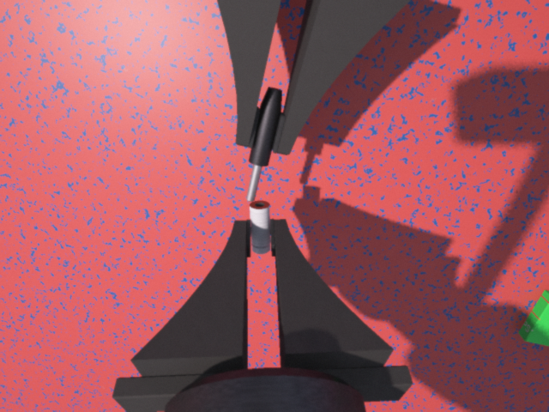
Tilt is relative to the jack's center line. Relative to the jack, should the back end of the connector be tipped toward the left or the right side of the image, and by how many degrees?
Toward the left side, 14 degrees
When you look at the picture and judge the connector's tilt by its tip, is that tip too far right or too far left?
The tip is too far left.
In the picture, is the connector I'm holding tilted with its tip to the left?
Yes
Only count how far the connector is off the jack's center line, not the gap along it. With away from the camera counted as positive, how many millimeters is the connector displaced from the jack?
1.9 mm
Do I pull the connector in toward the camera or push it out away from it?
Pull it in toward the camera, 1.9 mm.
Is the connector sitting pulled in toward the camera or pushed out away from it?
Pushed out away from the camera, 1.9 mm.
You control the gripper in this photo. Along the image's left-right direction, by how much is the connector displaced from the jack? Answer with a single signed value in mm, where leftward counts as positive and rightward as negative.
+4.2 mm
